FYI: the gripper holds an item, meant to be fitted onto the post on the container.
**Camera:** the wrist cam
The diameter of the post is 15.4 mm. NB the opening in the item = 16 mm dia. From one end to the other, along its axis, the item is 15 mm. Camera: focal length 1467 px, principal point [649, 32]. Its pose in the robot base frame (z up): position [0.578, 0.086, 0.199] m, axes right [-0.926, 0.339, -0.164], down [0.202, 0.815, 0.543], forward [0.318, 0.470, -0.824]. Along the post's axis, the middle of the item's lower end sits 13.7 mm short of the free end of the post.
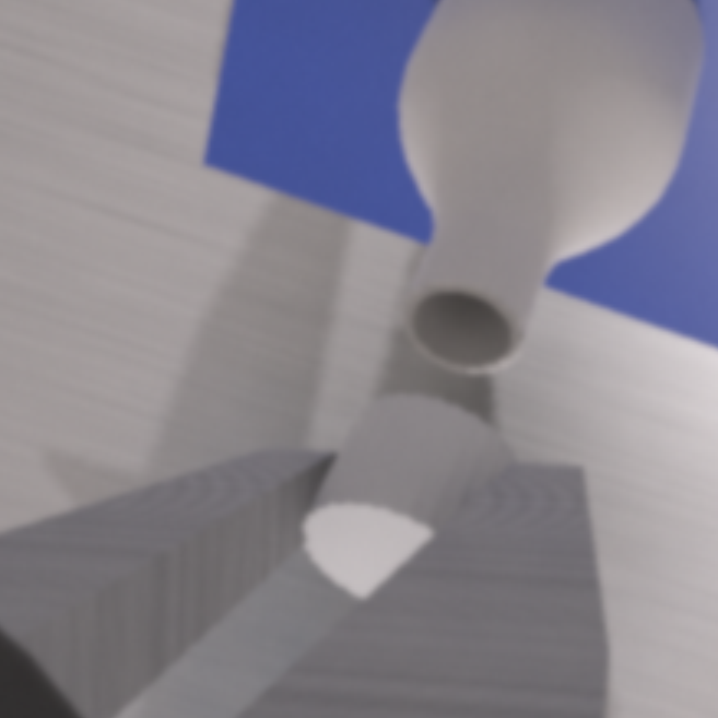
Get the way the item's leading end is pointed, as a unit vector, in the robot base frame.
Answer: [-0.12, -0.04, -0.99]

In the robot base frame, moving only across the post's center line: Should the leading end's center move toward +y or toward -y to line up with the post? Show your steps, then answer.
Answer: Move to the right ≈ -2.4 mm, along [-0.78, 0.62, 0.00]
Move further from the camera ≈ -5.5 mm, along [0.62, 0.78, 0.00]
y: -2.4 × 0.62 + -5.5 × 0.78 = -5.8 mm
Answer: -y

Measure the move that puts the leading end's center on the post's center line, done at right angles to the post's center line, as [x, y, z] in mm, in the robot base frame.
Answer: [-1.6, -5.8, 0.0]

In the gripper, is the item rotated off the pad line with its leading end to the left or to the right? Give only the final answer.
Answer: right

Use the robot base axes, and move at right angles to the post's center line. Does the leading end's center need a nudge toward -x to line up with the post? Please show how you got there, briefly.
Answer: Move to the right ≈ -2.4 mm, along [-0.78, 0.62, 0.00]
Move further from the camera ≈ -5.5 mm, along [0.62, 0.78, 0.00]
x: -2.4 × -0.78 + -5.5 × 0.62 = -1.5 mm
Answer: yes

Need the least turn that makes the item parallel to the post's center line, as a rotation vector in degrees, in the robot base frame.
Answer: [2, -7, 0]

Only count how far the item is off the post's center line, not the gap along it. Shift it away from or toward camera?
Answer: Toward

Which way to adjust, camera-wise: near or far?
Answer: Near.

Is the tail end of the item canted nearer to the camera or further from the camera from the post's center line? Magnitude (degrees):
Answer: further, 6°
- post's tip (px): [461, 329]
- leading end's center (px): [437, 451]
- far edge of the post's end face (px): [447, 369]
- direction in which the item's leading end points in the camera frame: [0.26, -0.60, 0.76]
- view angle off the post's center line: 48°
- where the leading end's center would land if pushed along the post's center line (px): [469, 365]
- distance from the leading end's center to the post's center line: 6.0 mm
